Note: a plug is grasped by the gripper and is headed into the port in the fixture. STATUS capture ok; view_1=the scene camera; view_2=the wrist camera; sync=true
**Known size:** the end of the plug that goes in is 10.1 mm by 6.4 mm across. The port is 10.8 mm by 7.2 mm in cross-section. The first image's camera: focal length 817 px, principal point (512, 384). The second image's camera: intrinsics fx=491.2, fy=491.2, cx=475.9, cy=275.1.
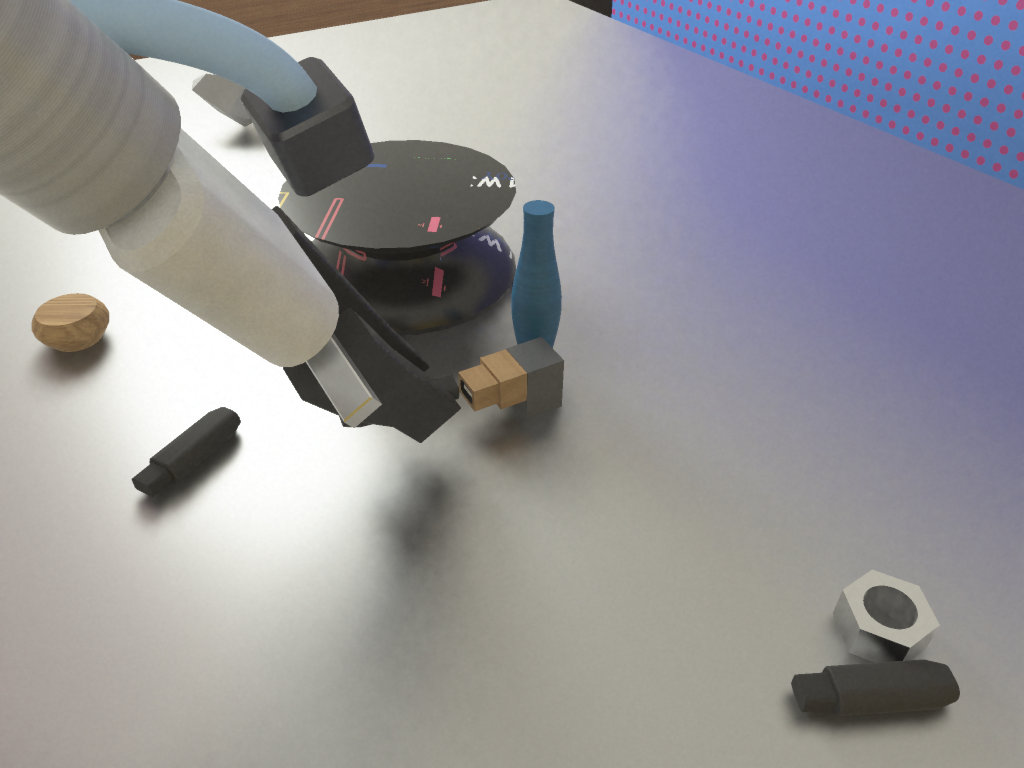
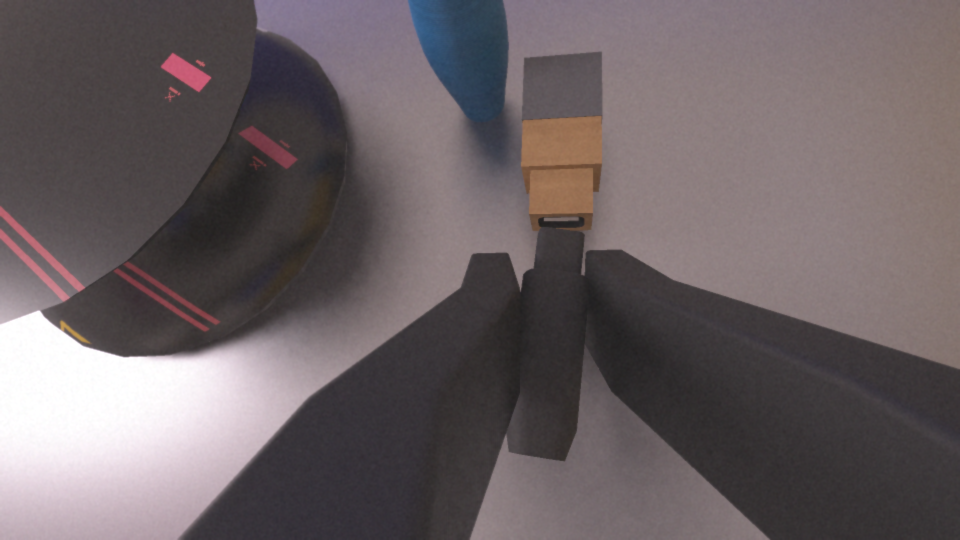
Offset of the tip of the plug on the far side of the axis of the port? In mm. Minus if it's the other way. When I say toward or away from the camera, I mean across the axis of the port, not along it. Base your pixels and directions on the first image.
-3.4
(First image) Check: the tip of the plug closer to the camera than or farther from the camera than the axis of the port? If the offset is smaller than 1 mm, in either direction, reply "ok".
Closer
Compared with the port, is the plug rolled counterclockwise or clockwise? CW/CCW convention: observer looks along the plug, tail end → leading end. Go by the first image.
Clockwise
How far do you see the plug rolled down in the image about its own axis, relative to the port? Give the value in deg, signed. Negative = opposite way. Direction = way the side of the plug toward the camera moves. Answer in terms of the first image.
11
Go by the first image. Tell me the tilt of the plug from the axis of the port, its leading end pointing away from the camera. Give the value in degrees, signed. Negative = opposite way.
-2
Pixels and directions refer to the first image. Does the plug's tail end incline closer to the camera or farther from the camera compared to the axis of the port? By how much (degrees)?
Farther, 2 degrees
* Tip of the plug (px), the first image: (455, 386)
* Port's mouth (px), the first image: (466, 391)
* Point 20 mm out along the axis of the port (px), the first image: (421, 407)
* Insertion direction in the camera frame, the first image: [0.88, -0.30, 0.37]
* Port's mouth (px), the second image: (561, 222)
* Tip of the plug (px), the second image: (560, 234)
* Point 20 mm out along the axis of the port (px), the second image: (560, 304)
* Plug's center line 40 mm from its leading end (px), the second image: (540, 416)
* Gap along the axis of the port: 4.9 mm
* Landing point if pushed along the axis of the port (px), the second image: (561, 214)
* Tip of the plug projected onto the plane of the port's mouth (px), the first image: (466, 382)
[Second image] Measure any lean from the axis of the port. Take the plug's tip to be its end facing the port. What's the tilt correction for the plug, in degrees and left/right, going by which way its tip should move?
5° left
